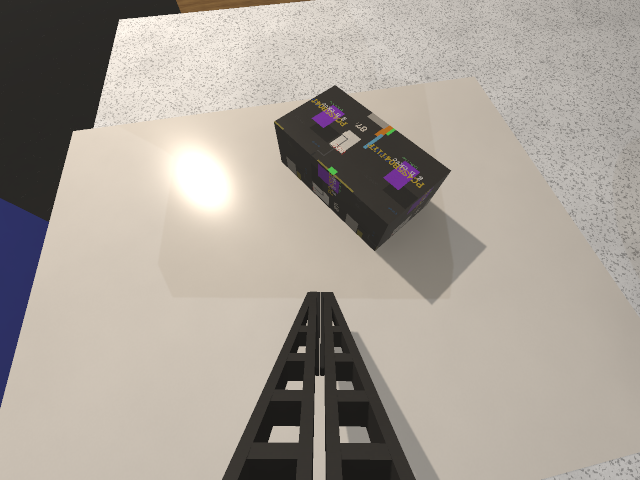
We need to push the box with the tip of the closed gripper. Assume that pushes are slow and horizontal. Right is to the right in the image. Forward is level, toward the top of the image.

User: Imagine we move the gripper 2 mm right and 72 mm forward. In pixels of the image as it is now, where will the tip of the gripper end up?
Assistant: (324, 171)

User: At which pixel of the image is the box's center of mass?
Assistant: (354, 165)

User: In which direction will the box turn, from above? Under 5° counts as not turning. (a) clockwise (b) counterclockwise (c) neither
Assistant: a

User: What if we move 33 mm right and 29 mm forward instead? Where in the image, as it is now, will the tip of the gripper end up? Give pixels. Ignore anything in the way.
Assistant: (385, 239)

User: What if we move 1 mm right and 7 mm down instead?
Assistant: (322, 298)

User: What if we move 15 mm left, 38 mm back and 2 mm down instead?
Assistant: (284, 388)

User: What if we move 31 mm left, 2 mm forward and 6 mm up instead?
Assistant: (251, 287)
